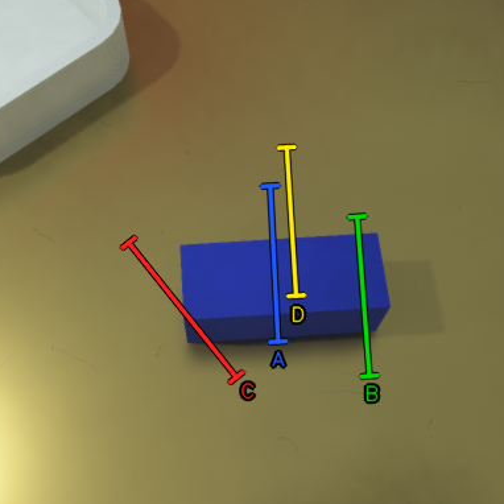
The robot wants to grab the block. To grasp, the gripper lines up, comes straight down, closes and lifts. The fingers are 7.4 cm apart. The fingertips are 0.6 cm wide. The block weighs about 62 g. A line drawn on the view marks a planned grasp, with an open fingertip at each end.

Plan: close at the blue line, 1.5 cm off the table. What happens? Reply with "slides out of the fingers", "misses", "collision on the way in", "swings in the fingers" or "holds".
holds
